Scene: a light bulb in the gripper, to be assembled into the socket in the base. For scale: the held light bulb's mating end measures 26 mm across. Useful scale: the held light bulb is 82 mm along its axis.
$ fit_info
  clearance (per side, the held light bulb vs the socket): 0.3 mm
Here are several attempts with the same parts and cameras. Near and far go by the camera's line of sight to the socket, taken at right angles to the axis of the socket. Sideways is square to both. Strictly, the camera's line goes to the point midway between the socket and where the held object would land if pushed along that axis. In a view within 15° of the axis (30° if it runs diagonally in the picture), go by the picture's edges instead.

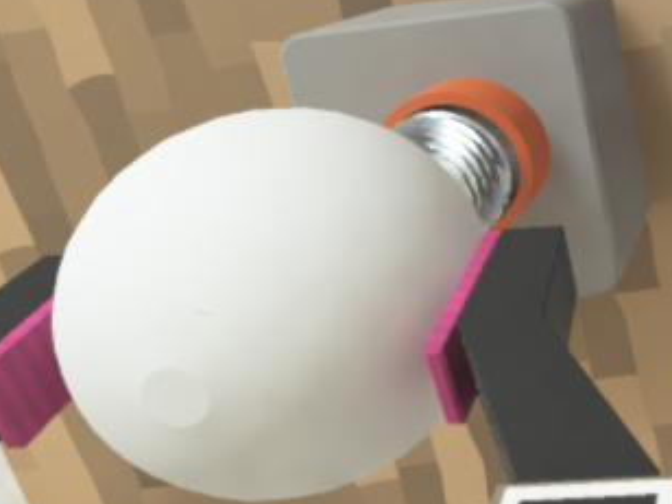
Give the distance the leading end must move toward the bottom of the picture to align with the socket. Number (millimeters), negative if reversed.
0.0
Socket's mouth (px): (452, 169)

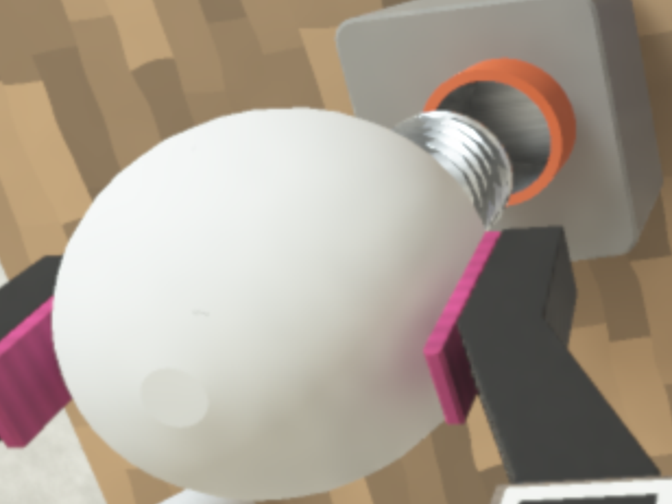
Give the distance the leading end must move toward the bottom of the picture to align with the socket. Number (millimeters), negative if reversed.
0.0
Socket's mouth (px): (490, 139)

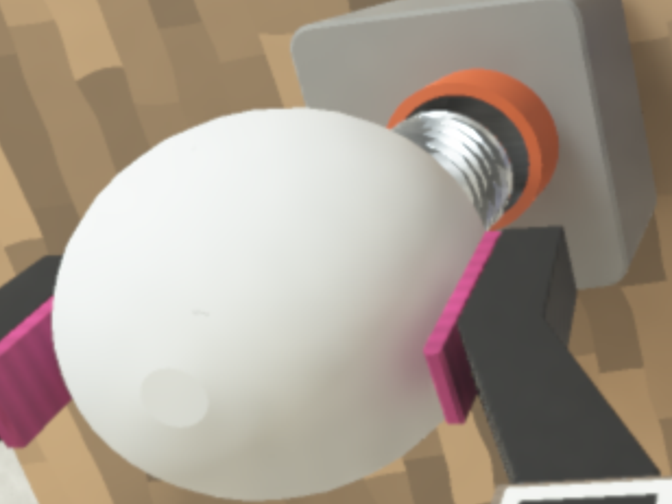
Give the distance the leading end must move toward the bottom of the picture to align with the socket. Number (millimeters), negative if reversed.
-1.7
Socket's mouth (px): (462, 160)

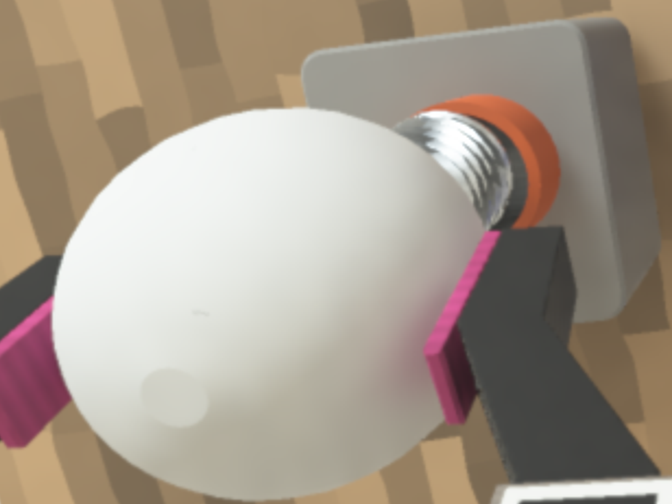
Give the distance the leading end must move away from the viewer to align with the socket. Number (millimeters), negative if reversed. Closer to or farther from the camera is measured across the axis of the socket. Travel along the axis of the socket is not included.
-0.7
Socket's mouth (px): (461, 181)

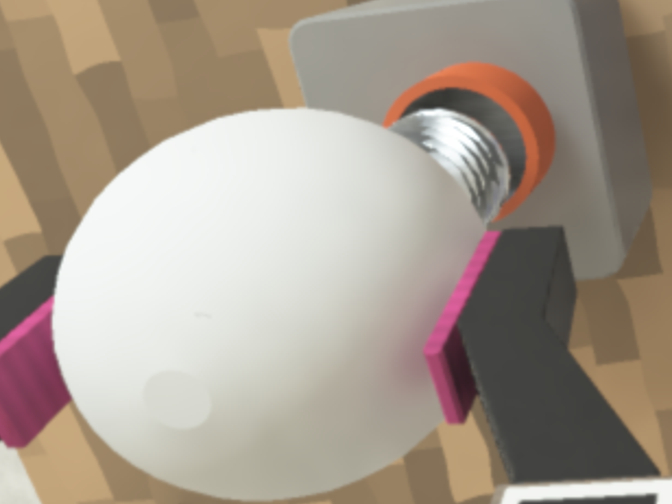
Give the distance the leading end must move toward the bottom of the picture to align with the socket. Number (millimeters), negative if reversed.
-2.2
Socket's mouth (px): (459, 152)

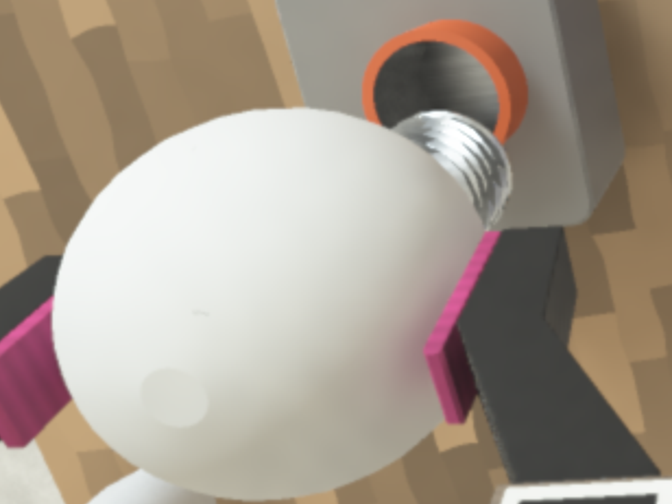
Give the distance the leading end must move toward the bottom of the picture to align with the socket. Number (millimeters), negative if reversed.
-9.3
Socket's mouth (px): (436, 102)

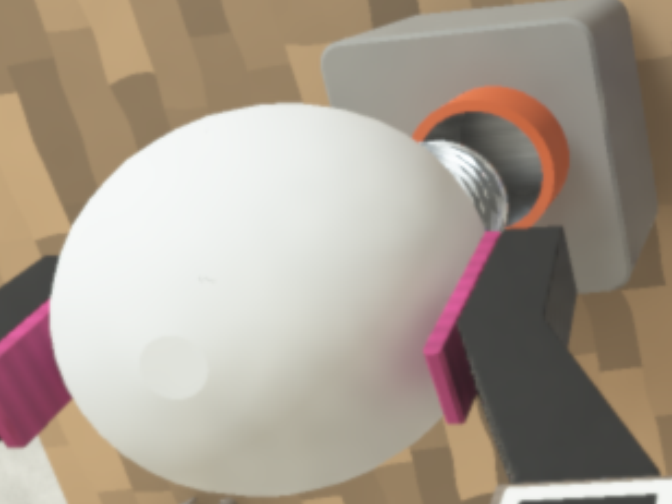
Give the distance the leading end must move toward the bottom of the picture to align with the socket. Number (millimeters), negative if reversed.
-1.6
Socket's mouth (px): (480, 172)

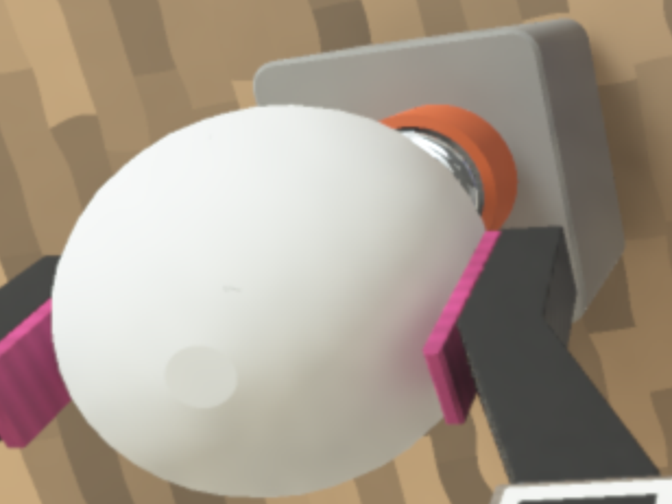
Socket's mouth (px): (416, 193)
